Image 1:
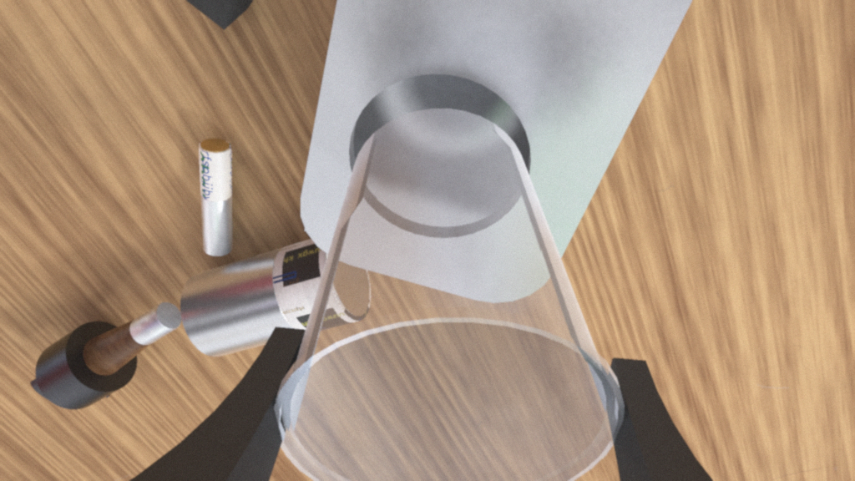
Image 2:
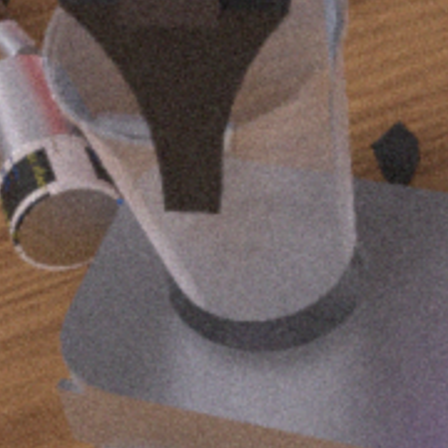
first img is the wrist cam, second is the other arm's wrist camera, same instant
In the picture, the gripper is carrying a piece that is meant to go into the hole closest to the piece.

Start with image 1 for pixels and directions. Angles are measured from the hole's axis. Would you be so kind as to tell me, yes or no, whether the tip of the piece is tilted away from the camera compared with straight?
No

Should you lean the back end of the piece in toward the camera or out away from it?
toward

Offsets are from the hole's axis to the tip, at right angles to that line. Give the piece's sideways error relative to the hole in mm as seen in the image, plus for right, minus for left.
+1.1 mm

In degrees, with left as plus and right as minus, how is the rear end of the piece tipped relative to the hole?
-7°

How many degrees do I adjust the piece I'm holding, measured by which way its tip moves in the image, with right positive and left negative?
7°
